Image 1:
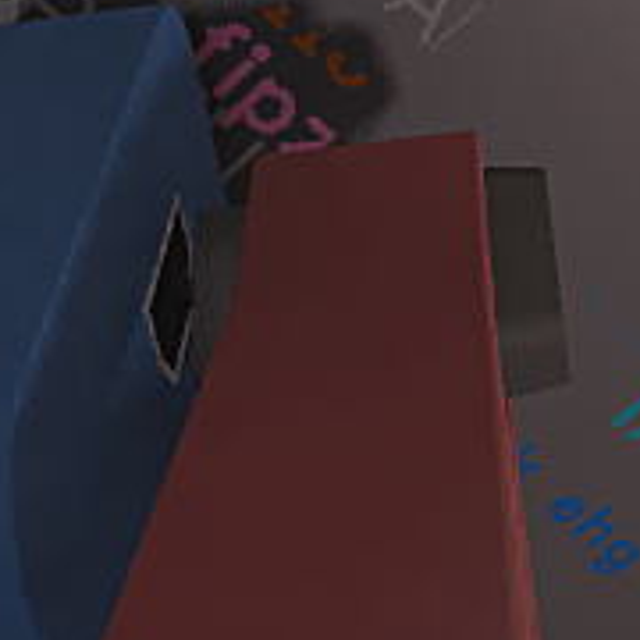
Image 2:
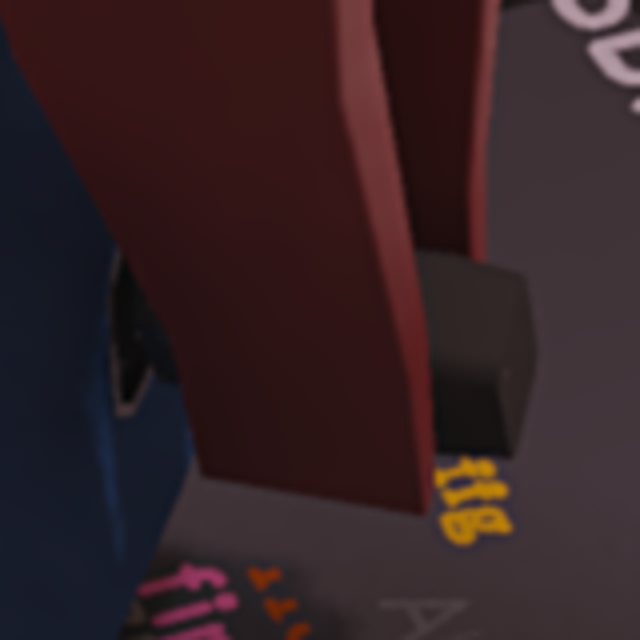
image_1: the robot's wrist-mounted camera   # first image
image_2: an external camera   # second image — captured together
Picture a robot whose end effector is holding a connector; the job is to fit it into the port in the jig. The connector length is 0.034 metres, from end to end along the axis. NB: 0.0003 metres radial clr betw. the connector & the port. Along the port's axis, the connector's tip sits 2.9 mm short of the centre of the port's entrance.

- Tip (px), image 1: (202, 314)
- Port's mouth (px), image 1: (174, 294)
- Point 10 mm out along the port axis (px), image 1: (275, 282)
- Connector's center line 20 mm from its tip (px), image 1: (409, 290)
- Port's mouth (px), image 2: (130, 320)
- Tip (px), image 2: (155, 311)
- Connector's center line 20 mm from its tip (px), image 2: (366, 344)
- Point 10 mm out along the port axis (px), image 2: (233, 337)
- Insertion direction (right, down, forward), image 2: [-0.94, -0.17, 0.29]
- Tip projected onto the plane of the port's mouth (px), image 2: (125, 306)
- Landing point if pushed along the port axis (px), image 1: (172, 317)
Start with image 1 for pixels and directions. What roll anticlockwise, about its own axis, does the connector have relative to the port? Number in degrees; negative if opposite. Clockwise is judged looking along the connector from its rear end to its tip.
24
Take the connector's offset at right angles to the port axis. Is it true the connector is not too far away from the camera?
Yes
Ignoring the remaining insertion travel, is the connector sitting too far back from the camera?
No.
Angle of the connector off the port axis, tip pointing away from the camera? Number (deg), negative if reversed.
0
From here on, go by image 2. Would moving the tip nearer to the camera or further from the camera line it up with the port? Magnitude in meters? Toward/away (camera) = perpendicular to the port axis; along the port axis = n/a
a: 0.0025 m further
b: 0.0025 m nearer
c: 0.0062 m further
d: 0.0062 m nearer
a
